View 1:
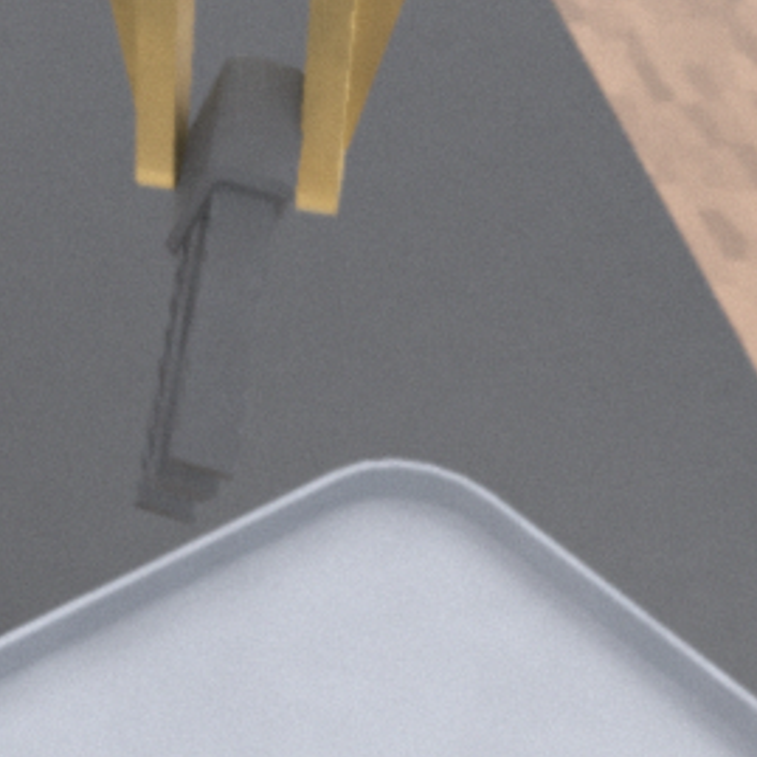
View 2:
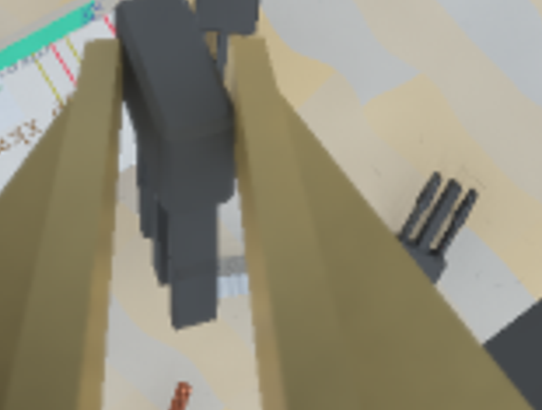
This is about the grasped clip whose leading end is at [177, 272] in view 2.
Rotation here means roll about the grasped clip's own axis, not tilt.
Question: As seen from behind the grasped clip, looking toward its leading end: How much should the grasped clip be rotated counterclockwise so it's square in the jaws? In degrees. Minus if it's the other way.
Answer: -16.1
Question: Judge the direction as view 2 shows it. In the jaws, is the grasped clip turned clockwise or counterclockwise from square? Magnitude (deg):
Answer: counterclockwise, 16.1 deg
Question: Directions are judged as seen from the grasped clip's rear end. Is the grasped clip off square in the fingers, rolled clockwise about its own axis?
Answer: no
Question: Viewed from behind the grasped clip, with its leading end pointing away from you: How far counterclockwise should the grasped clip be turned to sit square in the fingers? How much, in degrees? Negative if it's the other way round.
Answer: -16.1
